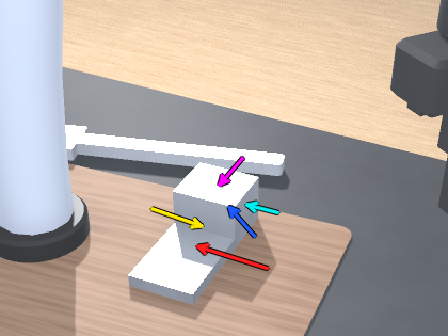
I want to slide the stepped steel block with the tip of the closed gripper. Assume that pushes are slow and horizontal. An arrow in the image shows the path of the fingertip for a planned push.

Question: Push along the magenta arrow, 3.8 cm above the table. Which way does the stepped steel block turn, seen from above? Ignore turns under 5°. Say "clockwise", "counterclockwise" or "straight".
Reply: straight
